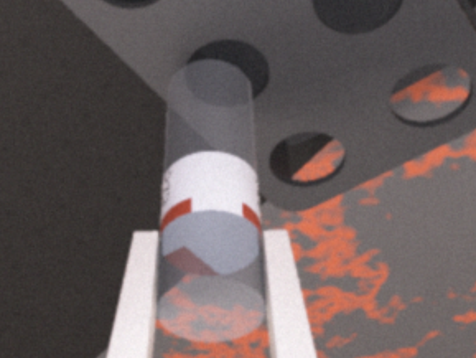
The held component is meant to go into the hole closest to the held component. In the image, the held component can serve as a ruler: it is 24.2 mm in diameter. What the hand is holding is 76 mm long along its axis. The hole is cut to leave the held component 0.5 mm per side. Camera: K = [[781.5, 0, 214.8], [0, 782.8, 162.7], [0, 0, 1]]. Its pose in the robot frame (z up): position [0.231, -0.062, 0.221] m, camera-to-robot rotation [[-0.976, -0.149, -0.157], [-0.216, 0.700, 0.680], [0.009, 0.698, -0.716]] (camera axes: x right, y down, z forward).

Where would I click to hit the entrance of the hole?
(227, 74)
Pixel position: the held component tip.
(209, 91)
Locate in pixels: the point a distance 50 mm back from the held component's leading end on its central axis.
(210, 221)
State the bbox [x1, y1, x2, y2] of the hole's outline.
[184, 39, 269, 107]
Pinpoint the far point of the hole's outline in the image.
(227, 107)
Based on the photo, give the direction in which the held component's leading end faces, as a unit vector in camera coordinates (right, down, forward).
[-0.01, -0.70, 0.72]
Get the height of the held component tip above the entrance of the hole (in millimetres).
7.3 mm
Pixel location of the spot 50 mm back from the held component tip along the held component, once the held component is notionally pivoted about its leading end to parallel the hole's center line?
(210, 221)
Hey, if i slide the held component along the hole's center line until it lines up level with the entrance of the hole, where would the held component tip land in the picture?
(209, 75)
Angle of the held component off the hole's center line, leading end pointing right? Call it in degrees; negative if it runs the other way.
0
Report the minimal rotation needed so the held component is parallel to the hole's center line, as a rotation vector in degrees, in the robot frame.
[0, 0, 0]
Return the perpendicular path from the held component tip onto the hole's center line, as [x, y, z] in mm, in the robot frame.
[-5.0, -1.4, 0.0]
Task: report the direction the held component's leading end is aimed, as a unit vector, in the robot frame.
[0.00, 0.00, -1.00]
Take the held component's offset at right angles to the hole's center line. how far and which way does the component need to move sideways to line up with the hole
5.2 mm right
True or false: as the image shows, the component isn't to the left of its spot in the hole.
False
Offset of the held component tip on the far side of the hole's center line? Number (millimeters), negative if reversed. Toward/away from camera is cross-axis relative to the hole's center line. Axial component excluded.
0.2
